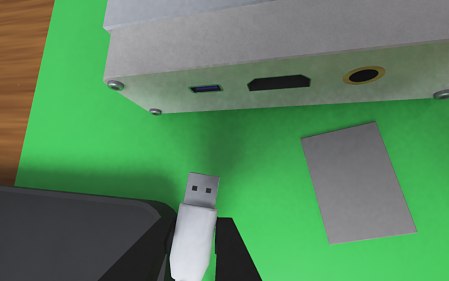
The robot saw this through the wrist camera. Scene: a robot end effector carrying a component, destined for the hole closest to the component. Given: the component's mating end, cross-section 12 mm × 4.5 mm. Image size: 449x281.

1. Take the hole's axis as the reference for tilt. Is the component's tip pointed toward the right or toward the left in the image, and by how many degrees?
Toward the right, 7°
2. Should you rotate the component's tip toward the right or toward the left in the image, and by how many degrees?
Toward the left, 7°
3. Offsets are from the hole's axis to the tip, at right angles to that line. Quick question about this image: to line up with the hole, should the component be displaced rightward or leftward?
It should be displaced leftward.
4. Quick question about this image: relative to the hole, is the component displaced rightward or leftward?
It's displaced rightward.
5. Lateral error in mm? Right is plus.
1.7 mm
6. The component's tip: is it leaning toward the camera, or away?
toward
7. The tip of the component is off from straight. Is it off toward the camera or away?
toward
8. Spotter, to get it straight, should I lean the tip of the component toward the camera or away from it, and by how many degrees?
Away from the camera, 6°
